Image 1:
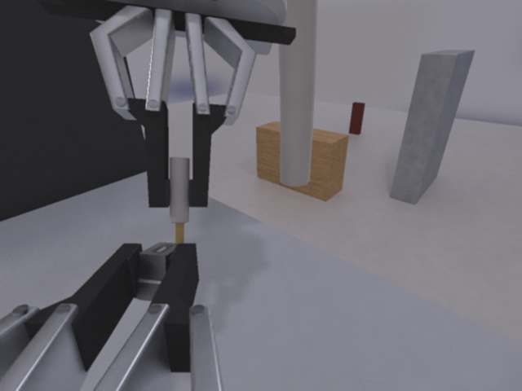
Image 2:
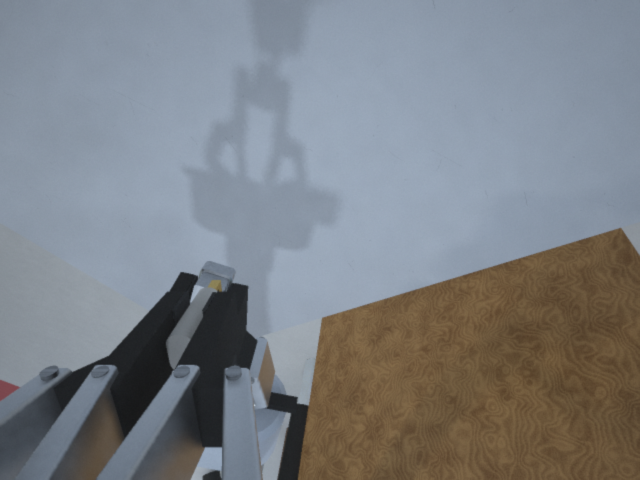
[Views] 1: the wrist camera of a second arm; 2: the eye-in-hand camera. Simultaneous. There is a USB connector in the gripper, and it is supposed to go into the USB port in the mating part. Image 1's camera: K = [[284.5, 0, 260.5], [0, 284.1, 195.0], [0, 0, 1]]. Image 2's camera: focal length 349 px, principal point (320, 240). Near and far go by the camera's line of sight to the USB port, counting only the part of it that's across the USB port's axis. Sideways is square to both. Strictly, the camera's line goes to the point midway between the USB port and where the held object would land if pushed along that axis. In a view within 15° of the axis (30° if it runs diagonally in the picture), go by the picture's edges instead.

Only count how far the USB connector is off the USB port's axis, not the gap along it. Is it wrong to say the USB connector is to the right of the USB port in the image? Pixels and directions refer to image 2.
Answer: No
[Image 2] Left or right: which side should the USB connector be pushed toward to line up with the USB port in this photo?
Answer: left
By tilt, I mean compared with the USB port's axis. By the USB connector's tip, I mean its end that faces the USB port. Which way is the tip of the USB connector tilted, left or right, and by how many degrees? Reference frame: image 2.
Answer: Right, 2 degrees
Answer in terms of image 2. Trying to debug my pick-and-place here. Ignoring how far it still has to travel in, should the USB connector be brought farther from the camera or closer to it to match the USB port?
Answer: Farther
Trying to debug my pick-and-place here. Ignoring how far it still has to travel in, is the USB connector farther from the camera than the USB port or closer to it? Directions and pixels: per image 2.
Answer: Closer
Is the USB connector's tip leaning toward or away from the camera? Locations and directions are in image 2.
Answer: It's leaning away from the camera.
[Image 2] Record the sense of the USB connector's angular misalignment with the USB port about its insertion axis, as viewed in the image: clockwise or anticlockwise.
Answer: anticlockwise
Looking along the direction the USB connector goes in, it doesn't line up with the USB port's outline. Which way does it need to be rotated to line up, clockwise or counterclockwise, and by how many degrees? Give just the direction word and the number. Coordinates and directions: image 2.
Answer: clockwise 21
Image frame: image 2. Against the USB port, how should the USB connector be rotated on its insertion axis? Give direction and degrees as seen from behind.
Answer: Clockwise 21°
